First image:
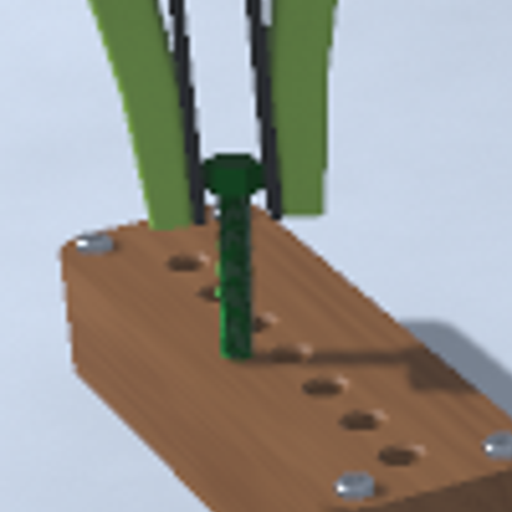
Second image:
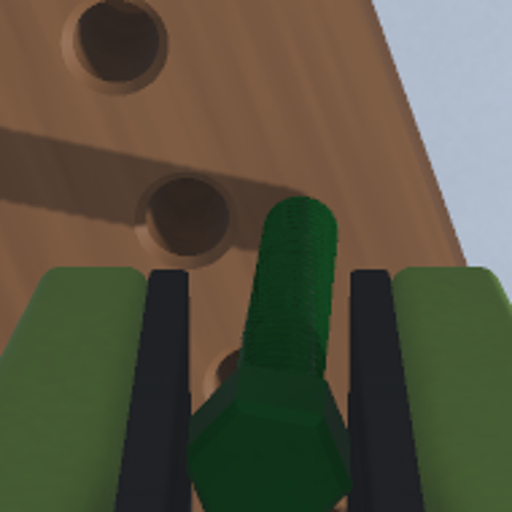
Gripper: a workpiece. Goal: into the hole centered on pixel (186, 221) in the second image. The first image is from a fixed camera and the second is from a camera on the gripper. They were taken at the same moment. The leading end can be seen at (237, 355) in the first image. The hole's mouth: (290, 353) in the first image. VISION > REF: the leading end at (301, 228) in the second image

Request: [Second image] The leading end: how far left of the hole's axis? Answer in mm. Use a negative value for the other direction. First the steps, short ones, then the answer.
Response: Leading end at (301, 228), hole at (186, 221)
Gap along the axis ≈ 0.4 mm
Pushed straight in, it lands at (301, 226)
Its miss has a component of 114.5 px right
Scale that way ≈ 15.46 px/mm
Offset = 114.5 / 15.46 = 7.4 mm
So: -7.4
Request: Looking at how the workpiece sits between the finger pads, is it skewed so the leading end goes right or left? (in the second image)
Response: right
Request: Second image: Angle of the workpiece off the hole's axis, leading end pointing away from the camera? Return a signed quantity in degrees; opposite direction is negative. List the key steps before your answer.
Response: If it were straight, the workpiece would be seen about 21° from end-on
It's seen about 26° from end-on
Its rear end leans 26 - 21 = 5° farther from the camera, so its leading end points closer to the camera
So: -5
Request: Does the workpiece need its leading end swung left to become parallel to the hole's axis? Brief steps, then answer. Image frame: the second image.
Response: Leading end at (301, 228)
20 mm back along its center line: (278, 385)
If it were straight, that would be at (306, 362)
The difference has a component of 27.0 px left
At about 18.24 px/mm, that's 27.0 / 18.24 = 1.5 mm
Its rear end leans asin(1.5 / 20) = 4° that way, so its leading end points right
So: yes
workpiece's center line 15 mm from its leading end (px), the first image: (235, 256)
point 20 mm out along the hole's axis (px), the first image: (277, 225)
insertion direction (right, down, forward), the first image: [0.00, 0.87, 0.49]
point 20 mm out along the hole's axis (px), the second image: (171, 352)
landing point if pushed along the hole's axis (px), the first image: (237, 357)
